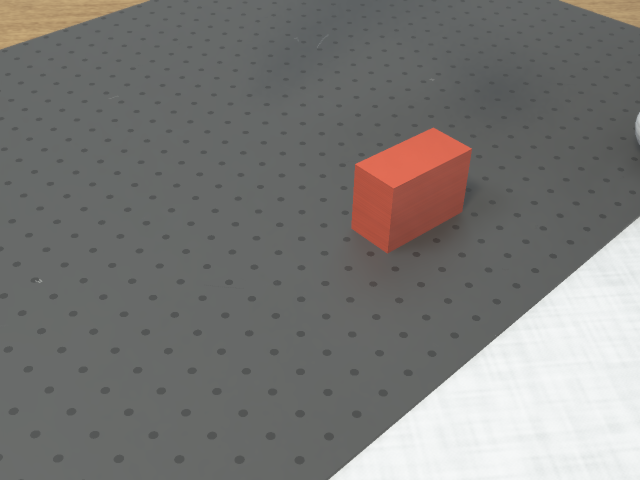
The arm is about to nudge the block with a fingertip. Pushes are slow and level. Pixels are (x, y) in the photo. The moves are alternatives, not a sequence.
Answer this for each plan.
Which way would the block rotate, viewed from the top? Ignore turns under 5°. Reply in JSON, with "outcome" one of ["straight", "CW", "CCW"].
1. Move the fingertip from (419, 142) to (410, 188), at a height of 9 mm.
{"outcome": "CW"}
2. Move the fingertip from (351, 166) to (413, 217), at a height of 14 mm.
{"outcome": "CCW"}
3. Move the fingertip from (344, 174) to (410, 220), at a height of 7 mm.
{"outcome": "CCW"}
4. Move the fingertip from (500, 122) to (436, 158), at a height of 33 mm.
{"outcome": "straight"}
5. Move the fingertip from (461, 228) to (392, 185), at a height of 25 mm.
{"outcome": "CW"}
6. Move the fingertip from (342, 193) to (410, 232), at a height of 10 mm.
{"outcome": "CCW"}
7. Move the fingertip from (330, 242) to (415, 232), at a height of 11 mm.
{"outcome": "CCW"}
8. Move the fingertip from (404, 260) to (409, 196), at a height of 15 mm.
{"outcome": "CW"}
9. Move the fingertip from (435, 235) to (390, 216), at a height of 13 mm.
{"outcome": "CW"}
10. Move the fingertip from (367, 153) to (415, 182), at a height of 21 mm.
{"outcome": "CW"}
